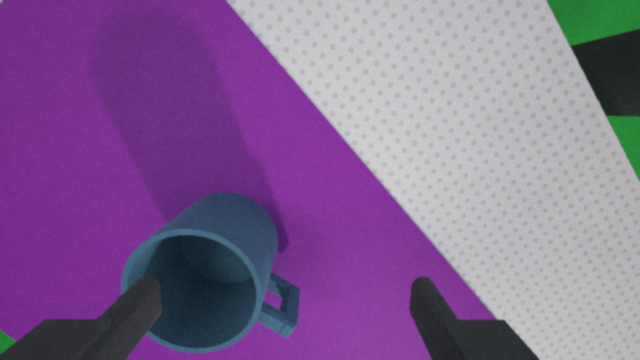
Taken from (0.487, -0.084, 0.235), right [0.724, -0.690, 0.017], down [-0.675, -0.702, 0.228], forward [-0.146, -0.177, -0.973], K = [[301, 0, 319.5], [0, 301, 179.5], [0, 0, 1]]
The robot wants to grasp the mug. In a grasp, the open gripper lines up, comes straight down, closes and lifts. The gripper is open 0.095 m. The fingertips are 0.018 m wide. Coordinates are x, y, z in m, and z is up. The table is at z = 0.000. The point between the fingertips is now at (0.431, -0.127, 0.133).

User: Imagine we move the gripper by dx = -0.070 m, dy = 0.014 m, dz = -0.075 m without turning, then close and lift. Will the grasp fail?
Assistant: No
